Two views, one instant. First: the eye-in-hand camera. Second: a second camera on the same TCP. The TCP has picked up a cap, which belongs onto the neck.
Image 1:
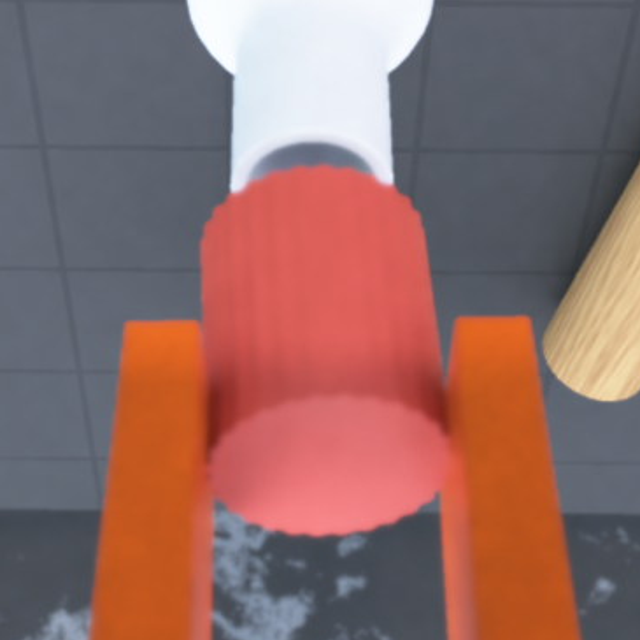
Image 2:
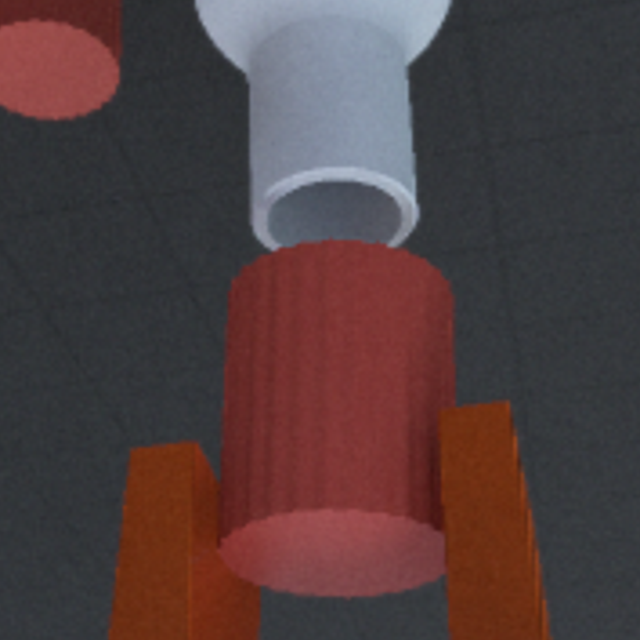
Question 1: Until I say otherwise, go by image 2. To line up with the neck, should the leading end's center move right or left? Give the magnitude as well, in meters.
Left, 0.0002 m
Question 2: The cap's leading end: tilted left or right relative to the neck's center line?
Right
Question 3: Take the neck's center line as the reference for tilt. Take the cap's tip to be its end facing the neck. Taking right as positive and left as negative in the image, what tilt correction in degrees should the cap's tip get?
-3°
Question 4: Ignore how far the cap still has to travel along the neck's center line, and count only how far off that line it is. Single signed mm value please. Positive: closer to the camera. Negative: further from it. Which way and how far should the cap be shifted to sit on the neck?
1.0
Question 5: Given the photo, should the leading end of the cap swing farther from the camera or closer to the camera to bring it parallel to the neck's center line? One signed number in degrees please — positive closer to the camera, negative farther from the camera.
-1
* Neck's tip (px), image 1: [311, 188]
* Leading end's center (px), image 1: [312, 245]
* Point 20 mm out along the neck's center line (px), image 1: [313, 364]
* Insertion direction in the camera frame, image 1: [0.00, -0.81, 0.58]
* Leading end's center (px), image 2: [340, 301]
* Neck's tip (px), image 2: [334, 221]
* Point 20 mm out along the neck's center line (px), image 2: [344, 423]
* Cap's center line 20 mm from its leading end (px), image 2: [338, 514]
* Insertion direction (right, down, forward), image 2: [-0.03, -0.91, 0.41]
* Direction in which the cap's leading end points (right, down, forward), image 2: [0.02, -0.92, 0.39]
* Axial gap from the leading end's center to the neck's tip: 0.0076 m
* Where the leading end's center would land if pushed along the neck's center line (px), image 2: [336, 227]
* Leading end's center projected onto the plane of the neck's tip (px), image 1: [311, 181]
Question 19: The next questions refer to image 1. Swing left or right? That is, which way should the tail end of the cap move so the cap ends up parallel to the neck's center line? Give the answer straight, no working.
Left
